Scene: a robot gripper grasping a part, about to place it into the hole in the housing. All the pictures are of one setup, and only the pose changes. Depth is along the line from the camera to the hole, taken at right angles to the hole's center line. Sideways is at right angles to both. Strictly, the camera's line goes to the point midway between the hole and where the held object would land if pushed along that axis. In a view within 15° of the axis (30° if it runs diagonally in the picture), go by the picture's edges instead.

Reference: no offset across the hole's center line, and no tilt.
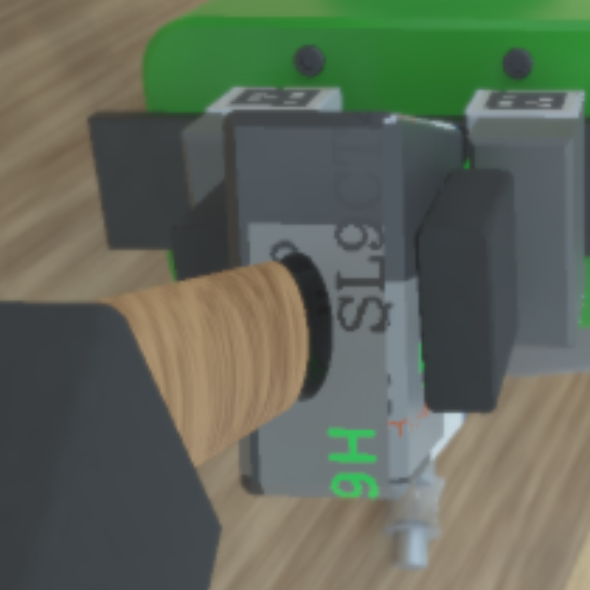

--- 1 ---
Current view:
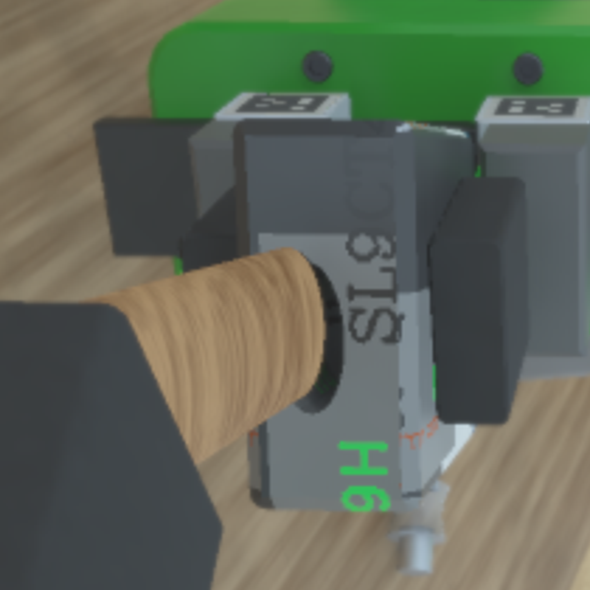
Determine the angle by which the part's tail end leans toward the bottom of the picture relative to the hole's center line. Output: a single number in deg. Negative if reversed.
1

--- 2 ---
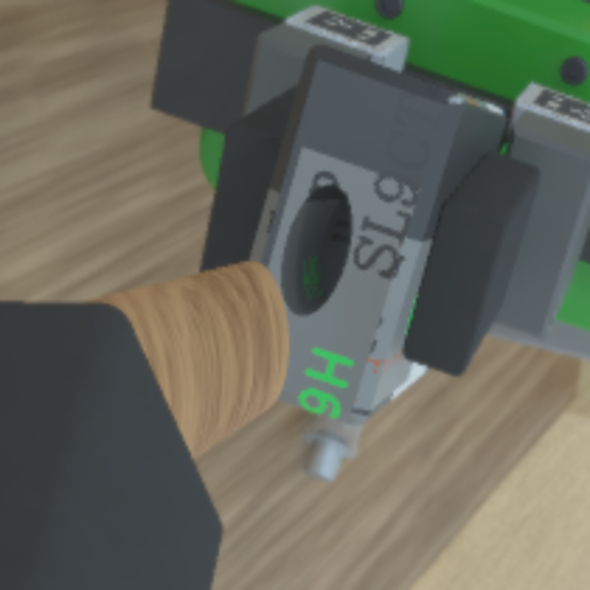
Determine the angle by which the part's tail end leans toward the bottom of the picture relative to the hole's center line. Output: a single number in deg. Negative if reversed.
0

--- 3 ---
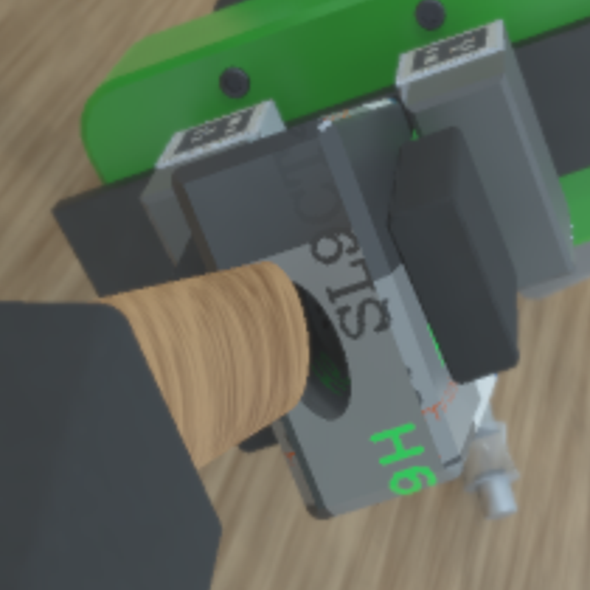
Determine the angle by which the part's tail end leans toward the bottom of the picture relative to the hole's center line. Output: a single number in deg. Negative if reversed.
-5

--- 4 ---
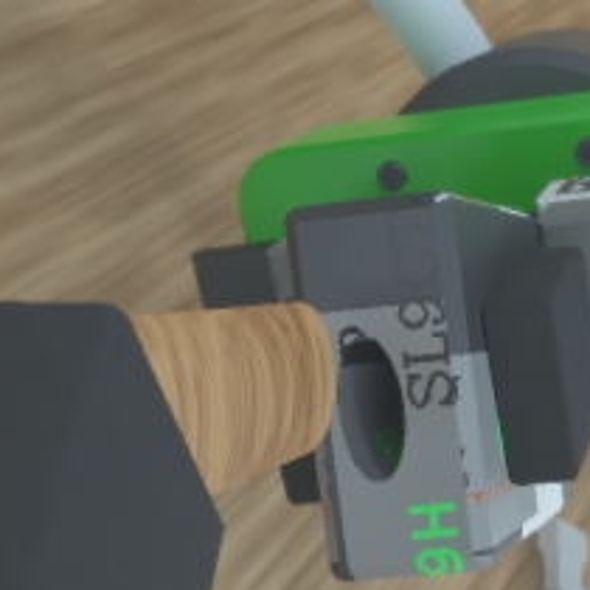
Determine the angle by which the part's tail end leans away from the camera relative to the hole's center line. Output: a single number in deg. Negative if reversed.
-4

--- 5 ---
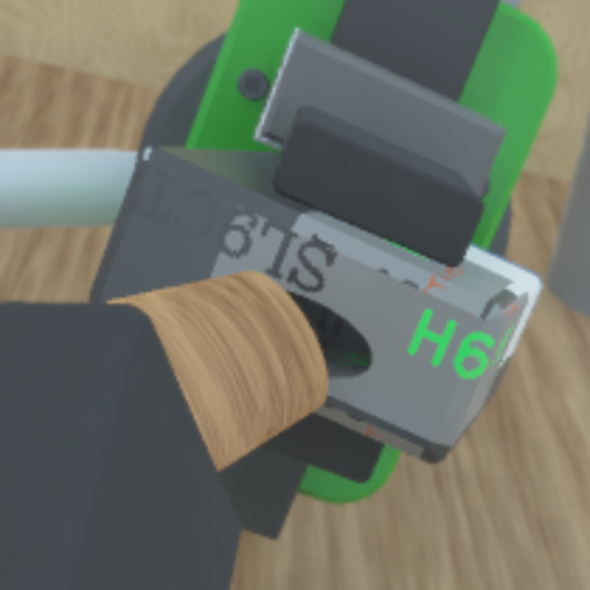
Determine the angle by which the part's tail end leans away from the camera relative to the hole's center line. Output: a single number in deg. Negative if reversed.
0

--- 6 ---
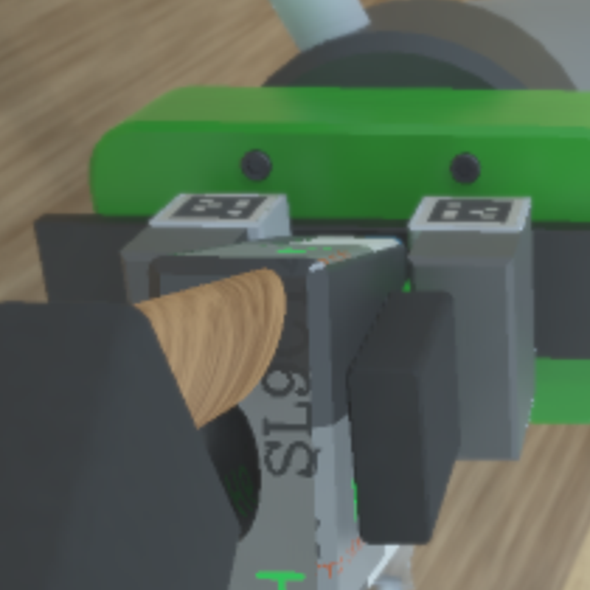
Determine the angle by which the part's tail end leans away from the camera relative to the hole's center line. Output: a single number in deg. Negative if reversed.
-2

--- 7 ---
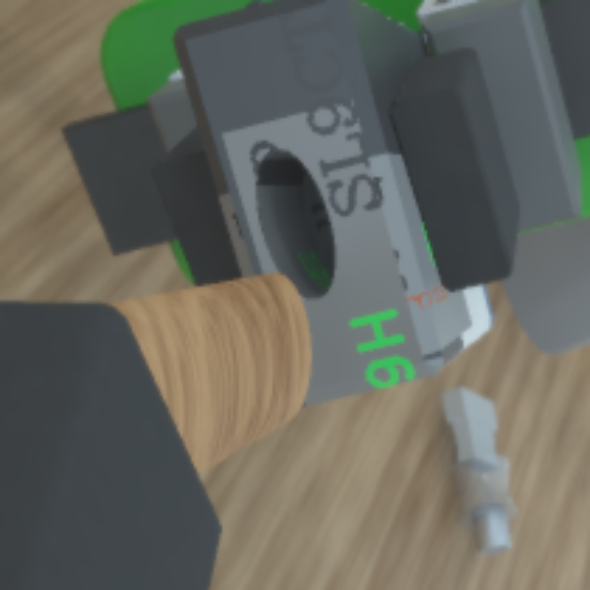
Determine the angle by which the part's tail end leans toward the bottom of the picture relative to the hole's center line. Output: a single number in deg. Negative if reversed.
-1
